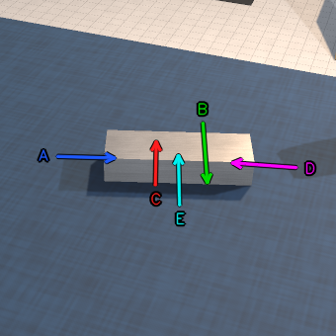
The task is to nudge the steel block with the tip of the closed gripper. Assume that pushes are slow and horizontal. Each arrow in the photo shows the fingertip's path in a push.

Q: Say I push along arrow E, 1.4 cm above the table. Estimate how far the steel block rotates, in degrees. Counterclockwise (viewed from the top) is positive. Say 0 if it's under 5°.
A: 0
